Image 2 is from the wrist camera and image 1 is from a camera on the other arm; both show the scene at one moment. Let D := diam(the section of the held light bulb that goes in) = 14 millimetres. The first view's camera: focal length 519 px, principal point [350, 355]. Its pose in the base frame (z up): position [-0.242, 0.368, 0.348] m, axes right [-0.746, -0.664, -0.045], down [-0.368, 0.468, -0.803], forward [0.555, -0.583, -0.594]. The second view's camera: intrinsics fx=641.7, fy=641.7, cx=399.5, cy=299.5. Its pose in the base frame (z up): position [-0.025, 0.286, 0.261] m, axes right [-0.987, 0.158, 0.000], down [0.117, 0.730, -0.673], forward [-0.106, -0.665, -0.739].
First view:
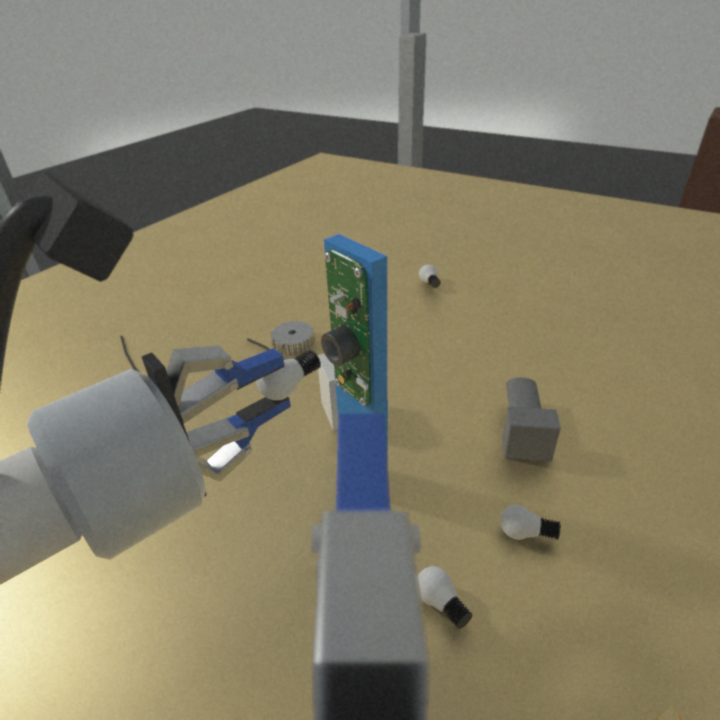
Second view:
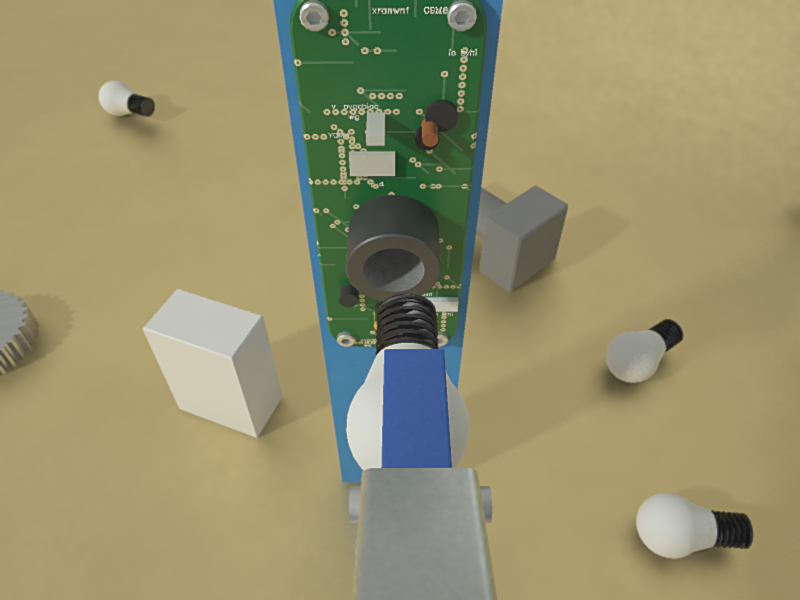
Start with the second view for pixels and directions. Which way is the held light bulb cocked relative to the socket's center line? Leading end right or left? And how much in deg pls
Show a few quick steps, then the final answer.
Leading end at [406, 311]
10 mm back along its center line: [407, 346]
If it were straight, that would be at [407, 345]
The difference has a component of 0.0 px left
At about 4.57 px/mm, that's 0.0 / 4.57 = 0.0 mm
Its rear end leans asin(0.0 / 10) = 0° that way
So: 0 degrees

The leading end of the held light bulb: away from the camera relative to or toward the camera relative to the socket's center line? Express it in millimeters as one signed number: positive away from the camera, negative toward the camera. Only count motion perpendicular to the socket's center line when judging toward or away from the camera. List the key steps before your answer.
The second view: leading end at [406, 311], socket at [393, 270]
The first view: leading end at [315, 358], socket at [331, 350]
Let g be the gap along the axis, d the offset away from the second view's camera, and s the offset to the right in the second view
s ≈ 3.1 mm
In the second view it looks 9.2 mm out along the axis: 0.71 g + 0.71 d - 0.01 s = 9.2
In the first view it looks 0.3 mm across the axis (down is positive): 0.75 d + 0.66 s = 0.3
Solving: g = 15.3 mm, d = -2.3 mm
So: -2.3

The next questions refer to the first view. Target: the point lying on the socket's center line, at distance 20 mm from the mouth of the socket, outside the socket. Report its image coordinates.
[306, 362]

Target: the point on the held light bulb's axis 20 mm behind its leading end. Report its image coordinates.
[289, 373]

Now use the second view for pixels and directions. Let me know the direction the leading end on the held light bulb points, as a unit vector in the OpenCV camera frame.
[0.00, -0.77, 0.64]

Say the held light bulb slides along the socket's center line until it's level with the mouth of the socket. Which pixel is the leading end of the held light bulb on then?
[406, 264]

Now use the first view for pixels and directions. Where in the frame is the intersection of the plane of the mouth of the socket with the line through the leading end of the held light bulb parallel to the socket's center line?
[334, 349]
